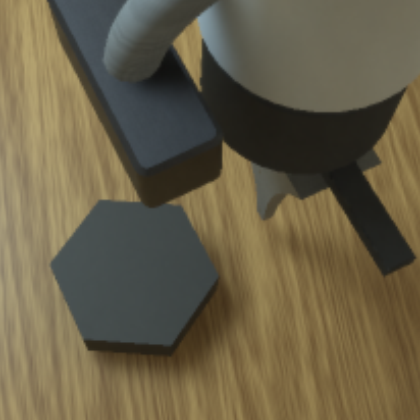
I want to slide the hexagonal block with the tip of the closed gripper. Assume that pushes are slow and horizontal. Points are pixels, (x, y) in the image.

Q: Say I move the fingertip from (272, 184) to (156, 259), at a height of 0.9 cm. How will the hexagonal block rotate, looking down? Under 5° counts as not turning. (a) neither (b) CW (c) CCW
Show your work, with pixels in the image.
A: In the image, it goes mostly left.
The center of mass is at (134, 277).
The push's line passes through the center of mass.
Pushing left, through the center of mass, slides it with almost no turn.
Answer: a
